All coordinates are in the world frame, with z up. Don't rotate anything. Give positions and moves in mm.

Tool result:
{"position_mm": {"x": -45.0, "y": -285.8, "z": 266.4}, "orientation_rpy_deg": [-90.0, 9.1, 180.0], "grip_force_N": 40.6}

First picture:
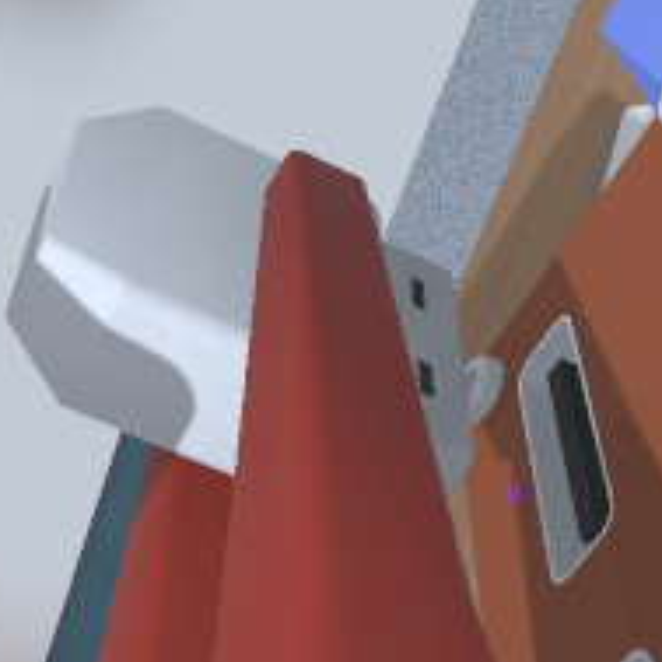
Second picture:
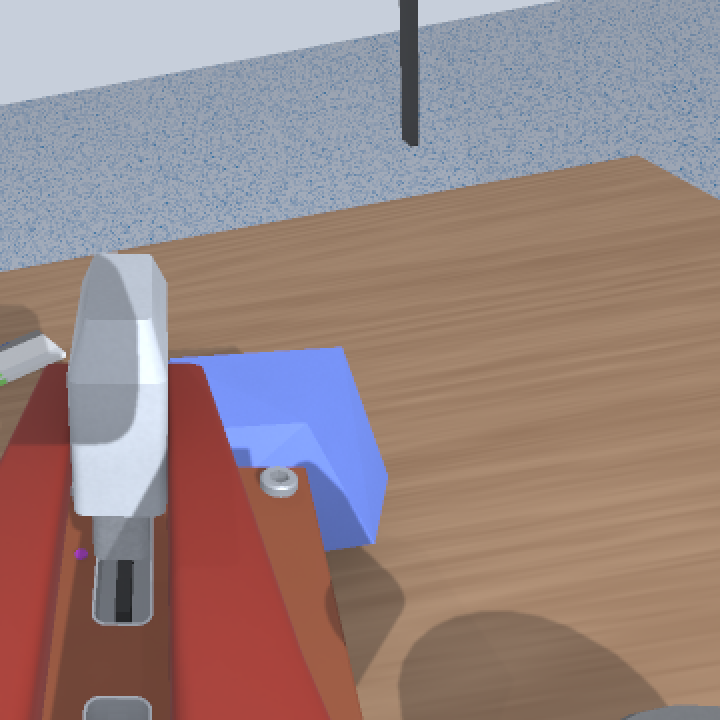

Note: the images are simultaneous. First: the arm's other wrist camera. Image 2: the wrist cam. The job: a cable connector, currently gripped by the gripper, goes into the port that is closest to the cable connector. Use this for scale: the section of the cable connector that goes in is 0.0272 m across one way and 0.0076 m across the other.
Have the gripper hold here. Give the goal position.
{"x": -45.0, "y": -285.8, "z": 266.4}
